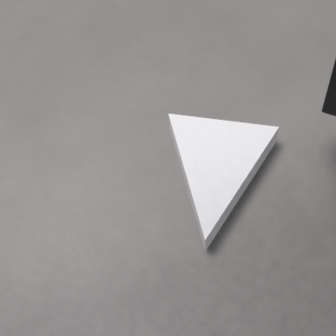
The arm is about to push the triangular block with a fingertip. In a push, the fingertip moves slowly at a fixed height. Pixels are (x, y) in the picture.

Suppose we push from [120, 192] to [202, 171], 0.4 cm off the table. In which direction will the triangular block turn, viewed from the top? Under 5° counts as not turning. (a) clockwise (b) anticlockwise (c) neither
c
